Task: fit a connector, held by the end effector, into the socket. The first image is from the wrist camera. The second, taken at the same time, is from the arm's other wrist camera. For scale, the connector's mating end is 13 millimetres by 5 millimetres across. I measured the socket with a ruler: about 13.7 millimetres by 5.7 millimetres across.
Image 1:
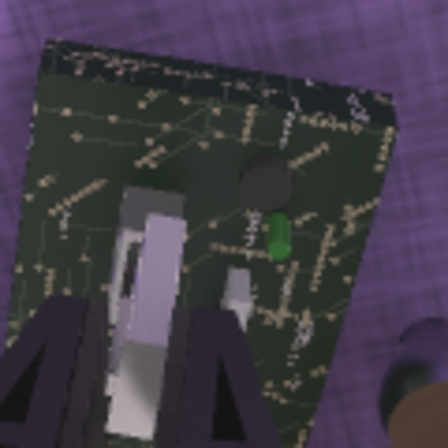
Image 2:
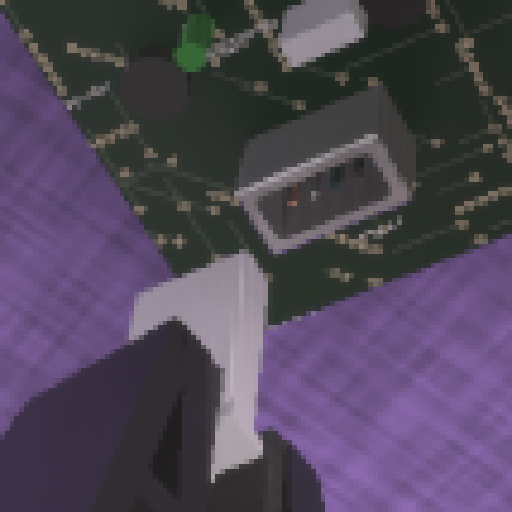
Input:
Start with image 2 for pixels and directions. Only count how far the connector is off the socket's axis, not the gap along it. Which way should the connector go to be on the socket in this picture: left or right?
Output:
right
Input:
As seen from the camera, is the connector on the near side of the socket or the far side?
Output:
far
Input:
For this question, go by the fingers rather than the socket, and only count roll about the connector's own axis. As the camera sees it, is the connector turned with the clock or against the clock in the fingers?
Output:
with
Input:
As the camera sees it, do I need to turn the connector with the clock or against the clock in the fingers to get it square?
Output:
against
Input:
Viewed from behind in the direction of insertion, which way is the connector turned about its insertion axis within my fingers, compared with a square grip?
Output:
Clockwise
